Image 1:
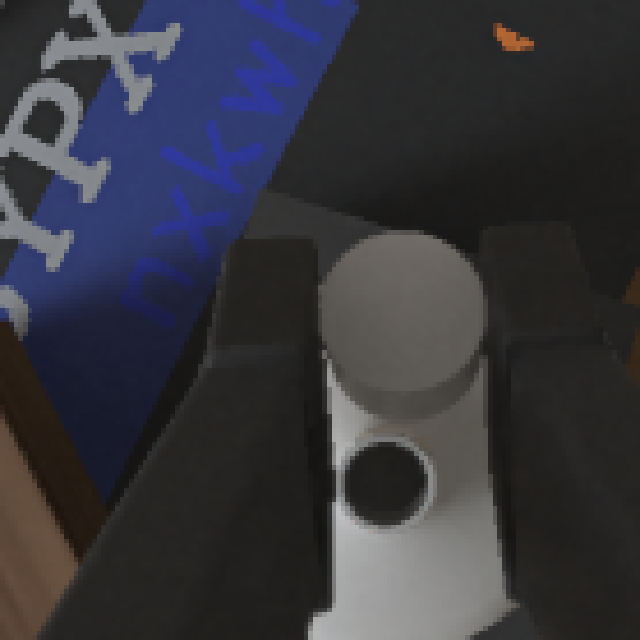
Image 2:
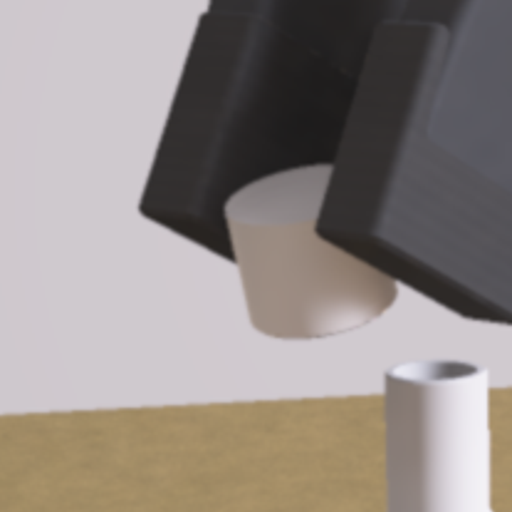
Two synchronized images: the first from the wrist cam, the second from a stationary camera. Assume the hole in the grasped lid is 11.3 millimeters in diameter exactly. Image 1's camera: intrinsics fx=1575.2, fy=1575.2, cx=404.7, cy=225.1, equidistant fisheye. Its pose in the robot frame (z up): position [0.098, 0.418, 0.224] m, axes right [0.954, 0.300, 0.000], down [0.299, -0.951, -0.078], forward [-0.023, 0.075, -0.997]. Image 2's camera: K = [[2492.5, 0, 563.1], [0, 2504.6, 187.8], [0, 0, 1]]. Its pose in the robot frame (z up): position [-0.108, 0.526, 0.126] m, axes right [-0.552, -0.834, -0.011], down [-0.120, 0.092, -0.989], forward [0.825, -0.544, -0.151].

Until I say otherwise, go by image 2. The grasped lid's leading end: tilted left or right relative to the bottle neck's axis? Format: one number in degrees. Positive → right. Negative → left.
+9

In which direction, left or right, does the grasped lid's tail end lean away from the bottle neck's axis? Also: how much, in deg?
left, 9°

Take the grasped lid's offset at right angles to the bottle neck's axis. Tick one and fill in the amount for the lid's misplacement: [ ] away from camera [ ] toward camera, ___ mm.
Toward camera, 8.3 mm

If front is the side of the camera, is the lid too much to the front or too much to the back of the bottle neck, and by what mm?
Too much to the front, 8.3 mm.

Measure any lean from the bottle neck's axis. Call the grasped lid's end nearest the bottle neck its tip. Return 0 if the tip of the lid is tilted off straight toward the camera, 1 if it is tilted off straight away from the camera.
1

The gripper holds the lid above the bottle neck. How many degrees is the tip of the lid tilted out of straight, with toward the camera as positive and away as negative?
-12°

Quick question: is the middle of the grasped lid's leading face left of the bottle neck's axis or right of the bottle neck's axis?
left
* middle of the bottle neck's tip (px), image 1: (385, 484)
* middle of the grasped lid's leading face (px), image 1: (405, 346)
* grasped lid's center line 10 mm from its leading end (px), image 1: (402, 316)
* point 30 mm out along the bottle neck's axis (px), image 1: (380, 517)
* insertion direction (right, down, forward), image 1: [0.00, 0.08, 1.00]
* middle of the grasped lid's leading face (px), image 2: (324, 307)
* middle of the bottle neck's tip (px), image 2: (435, 370)
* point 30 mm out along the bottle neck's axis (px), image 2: (429, 65)
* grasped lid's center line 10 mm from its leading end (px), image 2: (304, 209)
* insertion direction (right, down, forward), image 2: [0.01, 0.99, 0.15]
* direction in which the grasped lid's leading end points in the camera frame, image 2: [0.15, 0.92, 0.36]
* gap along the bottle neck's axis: 8.2 mm
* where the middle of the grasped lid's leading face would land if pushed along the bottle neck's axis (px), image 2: (326, 392)
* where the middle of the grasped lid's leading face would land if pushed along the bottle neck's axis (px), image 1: (405, 346)

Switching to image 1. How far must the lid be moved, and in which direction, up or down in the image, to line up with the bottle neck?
13.3 mm down

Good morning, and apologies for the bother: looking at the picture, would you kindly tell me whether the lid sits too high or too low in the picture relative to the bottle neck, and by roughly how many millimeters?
Too high, by 13.3 mm
